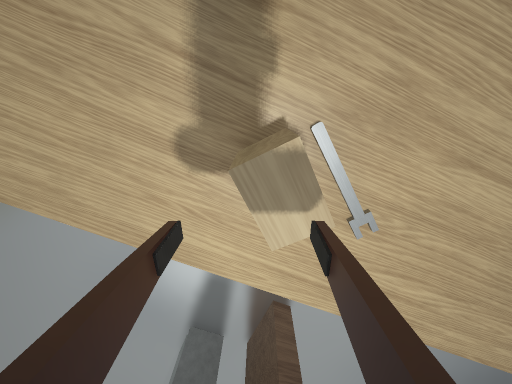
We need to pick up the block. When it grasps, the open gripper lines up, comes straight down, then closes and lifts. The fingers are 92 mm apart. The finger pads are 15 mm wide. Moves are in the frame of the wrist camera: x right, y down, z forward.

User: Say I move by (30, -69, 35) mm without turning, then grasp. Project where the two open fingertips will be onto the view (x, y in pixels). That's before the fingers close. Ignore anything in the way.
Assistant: (230, 145) and (334, 144)

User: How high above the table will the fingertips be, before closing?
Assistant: 67 mm

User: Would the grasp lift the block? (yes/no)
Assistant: no

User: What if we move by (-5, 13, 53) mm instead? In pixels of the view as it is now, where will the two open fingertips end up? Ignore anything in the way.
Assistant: (196, 232) and (291, 232)

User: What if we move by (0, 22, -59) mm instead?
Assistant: (134, 304) and (346, 305)

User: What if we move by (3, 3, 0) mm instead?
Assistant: (186, 233) and (314, 233)

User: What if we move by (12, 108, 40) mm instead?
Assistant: (210, 340) and (311, 340)

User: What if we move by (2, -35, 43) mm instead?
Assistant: (201, 183) and (300, 183)

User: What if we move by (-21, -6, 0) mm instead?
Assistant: (153, 221) and (281, 220)

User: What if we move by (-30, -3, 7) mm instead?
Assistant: (145, 223) and (267, 223)

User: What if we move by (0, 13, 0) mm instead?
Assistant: (182, 247) and (310, 247)
